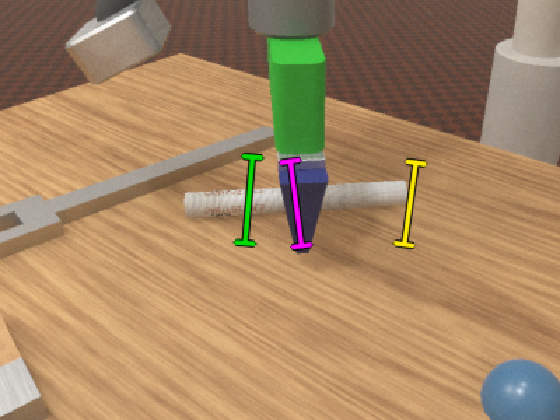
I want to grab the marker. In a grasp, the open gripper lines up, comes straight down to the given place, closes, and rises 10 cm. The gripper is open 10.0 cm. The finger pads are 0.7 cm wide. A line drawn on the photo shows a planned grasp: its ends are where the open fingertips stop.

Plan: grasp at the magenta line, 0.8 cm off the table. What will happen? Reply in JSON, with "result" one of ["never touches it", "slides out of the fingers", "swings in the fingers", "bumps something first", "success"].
{"result": "success"}
